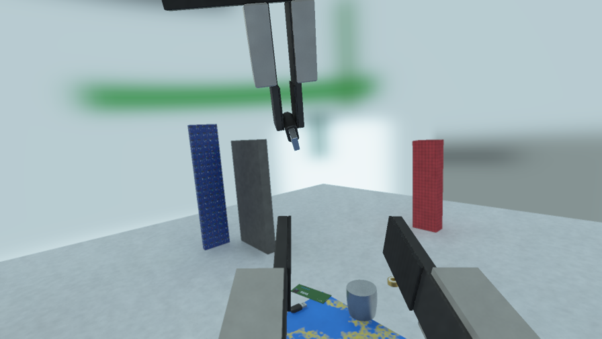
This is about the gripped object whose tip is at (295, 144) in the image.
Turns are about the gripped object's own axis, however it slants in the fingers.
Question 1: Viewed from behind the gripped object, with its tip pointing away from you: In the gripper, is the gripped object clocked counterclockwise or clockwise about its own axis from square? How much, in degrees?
clockwise, 9°
